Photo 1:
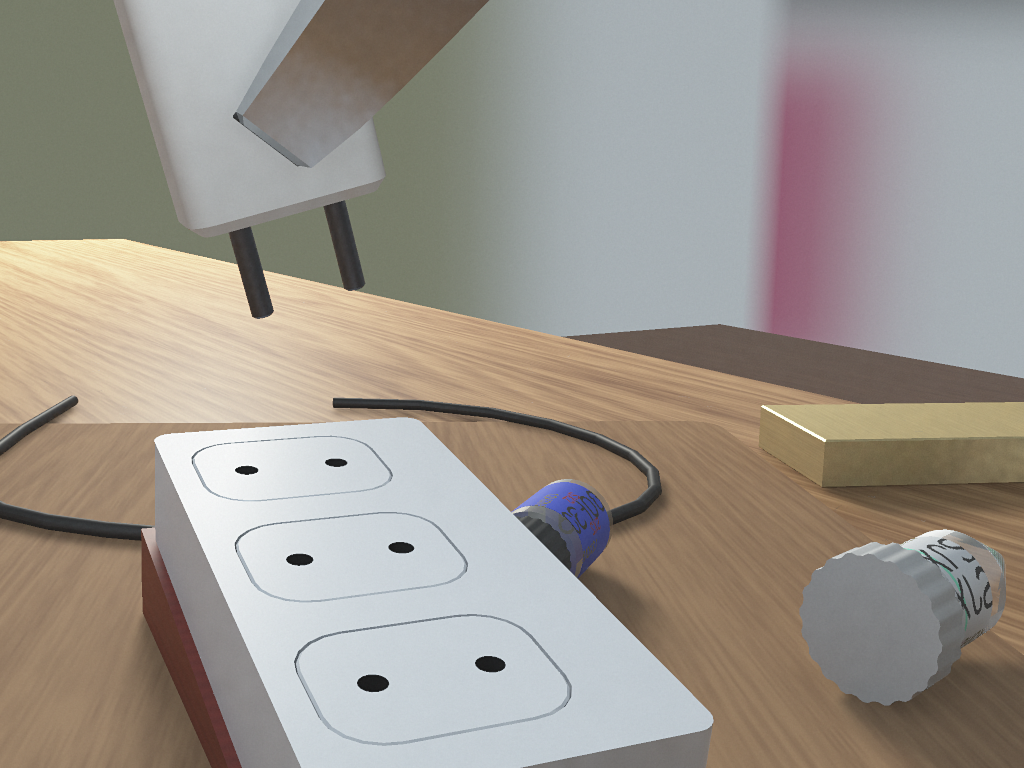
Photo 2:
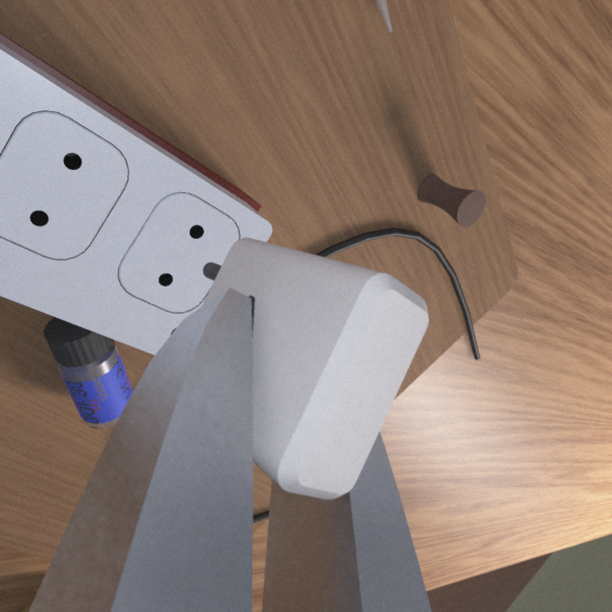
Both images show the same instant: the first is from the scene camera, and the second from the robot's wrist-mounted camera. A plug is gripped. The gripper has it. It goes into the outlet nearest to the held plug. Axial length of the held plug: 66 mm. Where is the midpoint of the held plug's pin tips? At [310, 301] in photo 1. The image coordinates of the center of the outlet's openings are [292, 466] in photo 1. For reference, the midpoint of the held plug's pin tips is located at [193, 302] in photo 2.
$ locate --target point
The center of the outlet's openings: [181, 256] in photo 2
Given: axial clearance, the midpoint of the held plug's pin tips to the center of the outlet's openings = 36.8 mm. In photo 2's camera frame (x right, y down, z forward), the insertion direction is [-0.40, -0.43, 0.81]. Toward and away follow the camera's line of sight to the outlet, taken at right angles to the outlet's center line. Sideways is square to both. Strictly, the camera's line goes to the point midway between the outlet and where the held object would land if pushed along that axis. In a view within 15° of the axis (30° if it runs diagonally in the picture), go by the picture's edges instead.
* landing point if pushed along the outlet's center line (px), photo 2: [166, 252]
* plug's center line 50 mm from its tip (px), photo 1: [242, 43]
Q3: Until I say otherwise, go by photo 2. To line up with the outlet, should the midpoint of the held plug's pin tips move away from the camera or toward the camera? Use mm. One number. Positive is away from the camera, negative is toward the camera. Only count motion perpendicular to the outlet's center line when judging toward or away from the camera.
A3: +3.4
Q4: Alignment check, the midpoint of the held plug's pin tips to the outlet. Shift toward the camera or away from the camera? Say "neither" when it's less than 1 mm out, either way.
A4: away
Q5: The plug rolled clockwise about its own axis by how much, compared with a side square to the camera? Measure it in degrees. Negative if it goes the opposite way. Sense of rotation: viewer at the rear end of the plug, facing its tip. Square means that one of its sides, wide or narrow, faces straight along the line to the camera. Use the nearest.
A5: -3
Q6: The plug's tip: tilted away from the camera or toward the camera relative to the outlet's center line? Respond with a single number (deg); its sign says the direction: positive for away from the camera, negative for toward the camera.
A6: +4
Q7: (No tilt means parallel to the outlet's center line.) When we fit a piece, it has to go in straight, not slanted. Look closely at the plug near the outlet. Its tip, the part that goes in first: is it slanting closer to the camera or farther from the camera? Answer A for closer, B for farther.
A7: B
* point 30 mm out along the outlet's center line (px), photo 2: [204, 294]
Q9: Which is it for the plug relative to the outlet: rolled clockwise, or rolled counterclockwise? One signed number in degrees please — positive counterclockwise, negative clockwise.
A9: 0
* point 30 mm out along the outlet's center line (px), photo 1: [296, 328]
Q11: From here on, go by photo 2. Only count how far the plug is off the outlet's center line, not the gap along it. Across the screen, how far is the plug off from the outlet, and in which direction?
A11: 3.5 mm to the left
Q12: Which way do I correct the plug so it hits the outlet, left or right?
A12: right
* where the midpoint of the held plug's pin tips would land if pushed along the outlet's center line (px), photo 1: [303, 474]
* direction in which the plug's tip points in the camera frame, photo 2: [-0.59, -0.23, 0.77]
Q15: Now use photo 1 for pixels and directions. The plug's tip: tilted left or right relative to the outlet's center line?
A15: right
